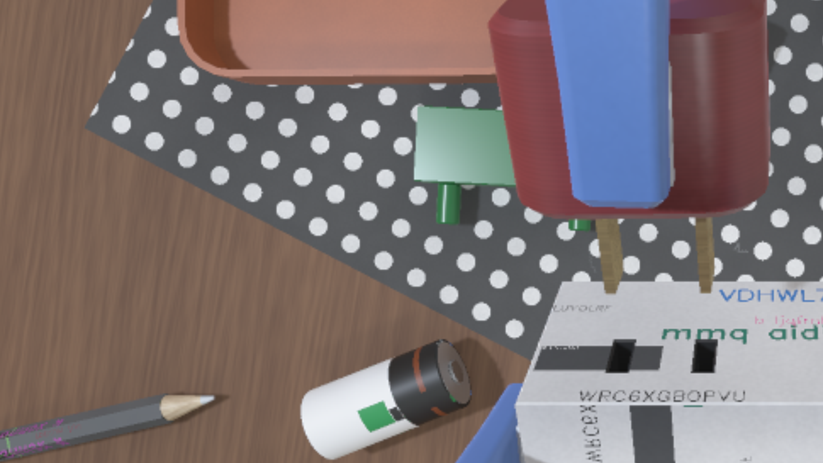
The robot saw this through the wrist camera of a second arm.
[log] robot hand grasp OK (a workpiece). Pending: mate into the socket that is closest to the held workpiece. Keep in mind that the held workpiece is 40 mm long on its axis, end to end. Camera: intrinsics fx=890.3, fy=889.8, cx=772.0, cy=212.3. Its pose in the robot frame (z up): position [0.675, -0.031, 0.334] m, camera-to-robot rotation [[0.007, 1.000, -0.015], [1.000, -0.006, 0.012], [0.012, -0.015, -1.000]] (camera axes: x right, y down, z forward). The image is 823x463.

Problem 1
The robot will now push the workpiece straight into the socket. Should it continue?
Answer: Not yet. Shift the workpiece 7 mm farther from the camera. Then guide it straight in.

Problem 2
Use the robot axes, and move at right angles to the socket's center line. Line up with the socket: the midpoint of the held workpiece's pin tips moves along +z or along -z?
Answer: -z

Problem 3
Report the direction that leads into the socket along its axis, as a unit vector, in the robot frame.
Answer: [0.87, 0.00, -0.49]

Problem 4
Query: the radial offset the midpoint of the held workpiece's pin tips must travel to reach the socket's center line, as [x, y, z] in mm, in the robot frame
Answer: [-3.2, -1.4, -5.7]

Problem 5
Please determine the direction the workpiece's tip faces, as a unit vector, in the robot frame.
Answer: [0.88, 0.02, -0.48]

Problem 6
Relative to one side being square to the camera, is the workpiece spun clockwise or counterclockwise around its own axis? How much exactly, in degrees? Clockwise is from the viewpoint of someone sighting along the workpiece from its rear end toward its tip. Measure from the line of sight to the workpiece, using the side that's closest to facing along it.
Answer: Clockwise, 10 deg
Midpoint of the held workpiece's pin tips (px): (661, 282)
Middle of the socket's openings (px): (663, 355)
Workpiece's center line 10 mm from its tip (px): (655, 218)
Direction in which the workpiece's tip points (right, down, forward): [0.02, 0.88, 0.47]
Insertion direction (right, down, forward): [0.00, 0.88, 0.47]
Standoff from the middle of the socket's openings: 17 mm
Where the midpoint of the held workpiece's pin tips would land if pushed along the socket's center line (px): (668, 382)
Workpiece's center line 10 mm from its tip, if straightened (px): (656, 218)
